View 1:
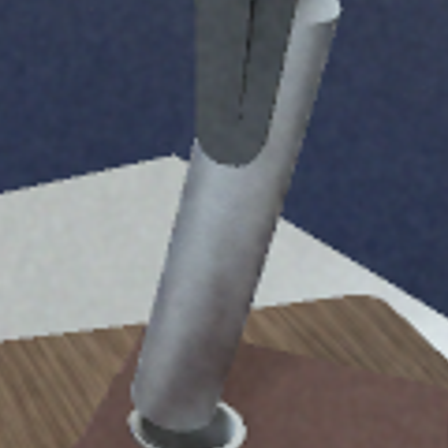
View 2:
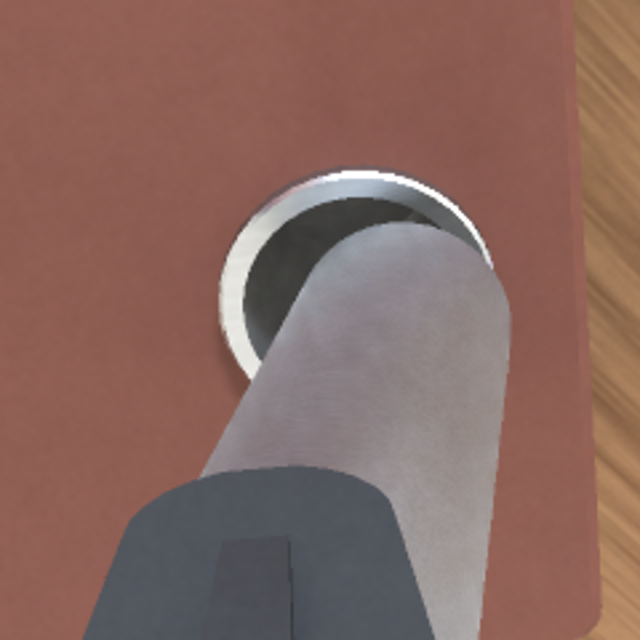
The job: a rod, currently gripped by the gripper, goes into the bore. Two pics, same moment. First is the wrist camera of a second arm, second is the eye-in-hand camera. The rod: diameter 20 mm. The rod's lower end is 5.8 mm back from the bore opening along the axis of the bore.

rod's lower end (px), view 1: (174, 398)
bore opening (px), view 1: (188, 423)
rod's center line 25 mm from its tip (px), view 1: (198, 316)
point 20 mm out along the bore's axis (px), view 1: (199, 349)
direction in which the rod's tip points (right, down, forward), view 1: [-0.10, 0.78, 0.61]
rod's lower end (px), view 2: (402, 328)
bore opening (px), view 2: (357, 306)
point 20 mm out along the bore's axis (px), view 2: (367, 403)
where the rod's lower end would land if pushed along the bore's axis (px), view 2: (398, 302)
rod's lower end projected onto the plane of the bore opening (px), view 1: (171, 419)

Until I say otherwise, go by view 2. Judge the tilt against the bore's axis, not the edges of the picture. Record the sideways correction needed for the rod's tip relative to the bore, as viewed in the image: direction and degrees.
Left, 8°

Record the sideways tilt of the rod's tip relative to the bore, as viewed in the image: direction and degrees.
Right, 8°

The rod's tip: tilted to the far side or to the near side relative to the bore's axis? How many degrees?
far side, 9 degrees
